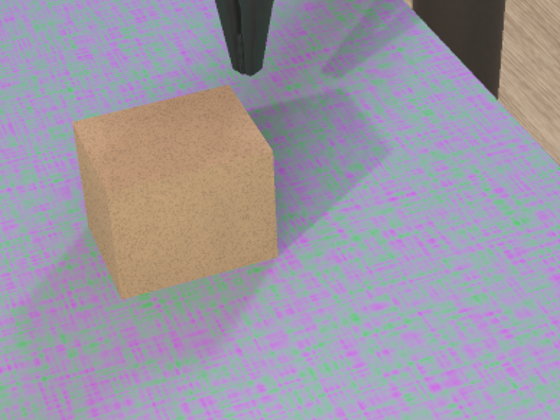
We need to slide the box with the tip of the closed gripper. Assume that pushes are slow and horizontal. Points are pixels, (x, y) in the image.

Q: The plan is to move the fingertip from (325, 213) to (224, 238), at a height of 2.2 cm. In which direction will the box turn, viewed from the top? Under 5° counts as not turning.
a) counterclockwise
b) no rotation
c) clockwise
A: c
